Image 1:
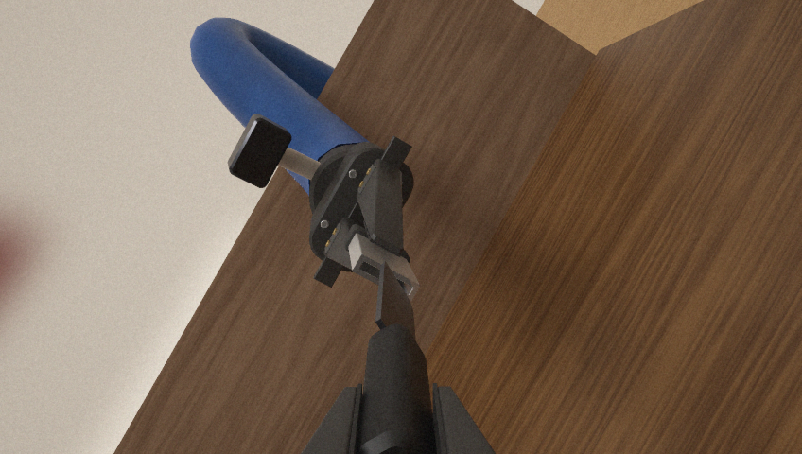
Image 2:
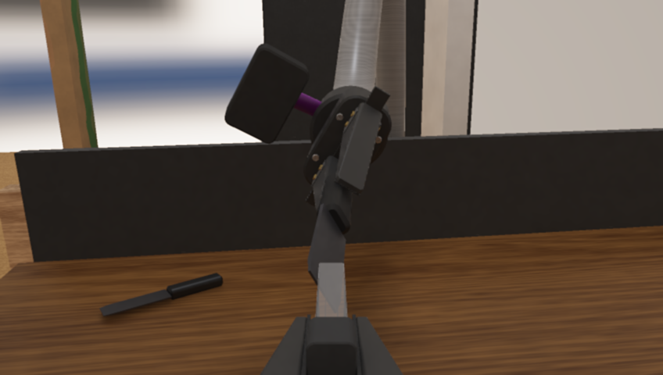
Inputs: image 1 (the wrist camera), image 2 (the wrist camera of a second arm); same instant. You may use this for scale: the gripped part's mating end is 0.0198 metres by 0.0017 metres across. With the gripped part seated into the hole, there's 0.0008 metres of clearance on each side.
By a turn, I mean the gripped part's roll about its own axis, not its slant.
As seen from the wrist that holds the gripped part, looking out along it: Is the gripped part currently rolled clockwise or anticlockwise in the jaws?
Anticlockwise
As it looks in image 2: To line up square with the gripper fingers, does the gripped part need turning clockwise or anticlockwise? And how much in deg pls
Anticlockwise, 30°
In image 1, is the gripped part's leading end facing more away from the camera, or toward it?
Away
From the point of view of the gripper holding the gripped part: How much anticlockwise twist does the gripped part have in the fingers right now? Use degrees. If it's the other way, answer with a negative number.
30
